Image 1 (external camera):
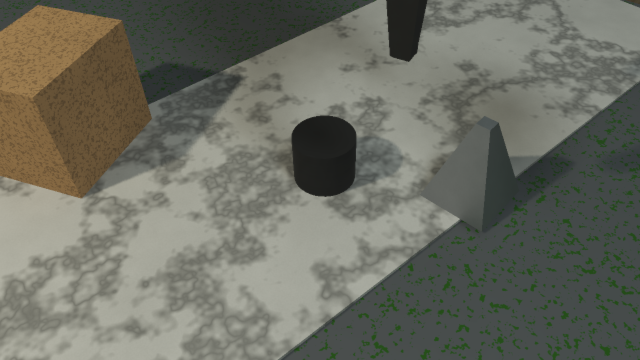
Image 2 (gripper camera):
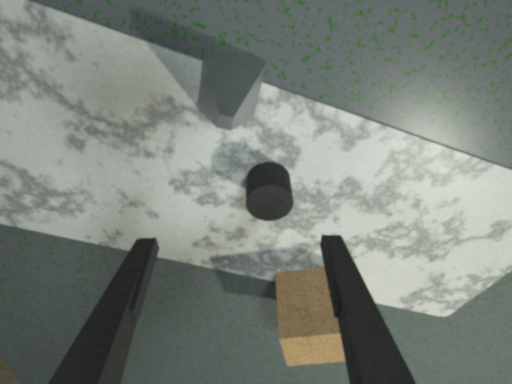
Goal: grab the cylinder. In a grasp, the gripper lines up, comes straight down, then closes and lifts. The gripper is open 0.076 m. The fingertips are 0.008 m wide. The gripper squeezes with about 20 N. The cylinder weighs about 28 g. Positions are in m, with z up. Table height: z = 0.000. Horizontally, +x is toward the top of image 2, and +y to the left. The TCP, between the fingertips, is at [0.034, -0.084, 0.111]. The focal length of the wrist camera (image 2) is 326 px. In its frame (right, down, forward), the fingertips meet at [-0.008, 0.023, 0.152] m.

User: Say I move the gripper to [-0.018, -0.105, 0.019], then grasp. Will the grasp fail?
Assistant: No.

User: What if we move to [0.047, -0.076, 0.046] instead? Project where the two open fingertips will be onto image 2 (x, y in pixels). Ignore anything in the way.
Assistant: [165, 144] and [293, 142]

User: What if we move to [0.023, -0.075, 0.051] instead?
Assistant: [168, 181] and [288, 179]

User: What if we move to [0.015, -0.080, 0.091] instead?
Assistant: [166, 237] and [303, 235]

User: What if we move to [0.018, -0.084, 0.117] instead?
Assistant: [161, 273] and [318, 271]

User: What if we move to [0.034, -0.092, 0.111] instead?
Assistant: [174, 242] and [336, 239]

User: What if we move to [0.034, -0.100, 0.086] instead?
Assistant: [198, 206] and [342, 203]

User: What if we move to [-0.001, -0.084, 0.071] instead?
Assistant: [183, 231] and [304, 229]
